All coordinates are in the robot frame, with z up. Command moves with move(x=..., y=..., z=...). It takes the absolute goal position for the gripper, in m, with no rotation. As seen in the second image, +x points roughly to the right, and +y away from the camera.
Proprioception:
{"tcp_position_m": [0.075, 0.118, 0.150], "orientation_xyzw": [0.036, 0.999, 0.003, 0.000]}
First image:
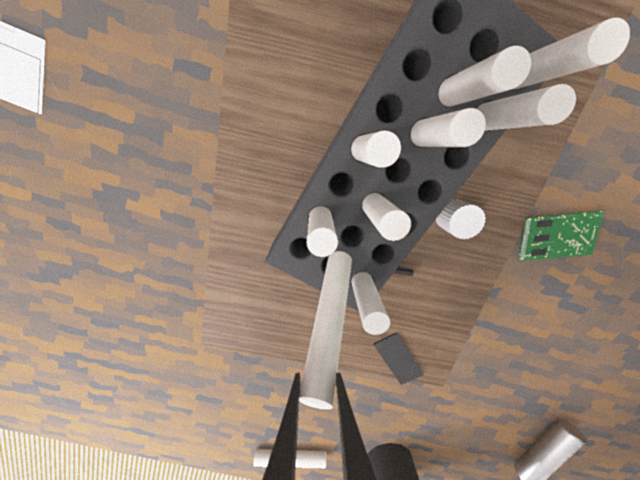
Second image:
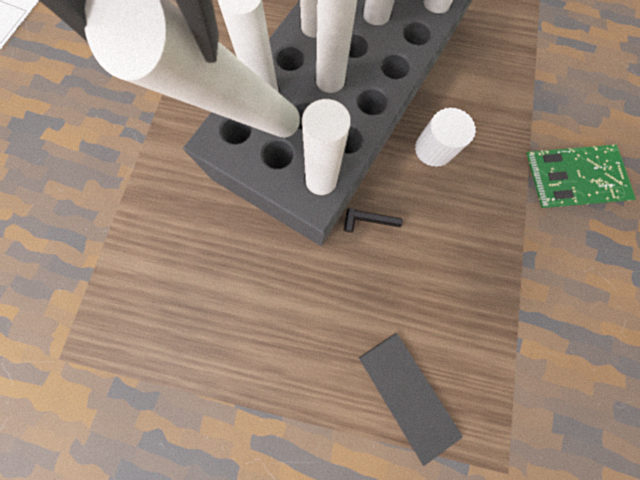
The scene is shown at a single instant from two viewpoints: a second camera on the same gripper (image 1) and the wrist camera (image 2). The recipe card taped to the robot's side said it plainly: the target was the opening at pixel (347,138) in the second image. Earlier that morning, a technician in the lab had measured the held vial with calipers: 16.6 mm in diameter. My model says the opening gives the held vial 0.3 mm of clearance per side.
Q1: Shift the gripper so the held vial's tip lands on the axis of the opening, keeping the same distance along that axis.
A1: move(x=0.109, y=0.113, z=0.150)
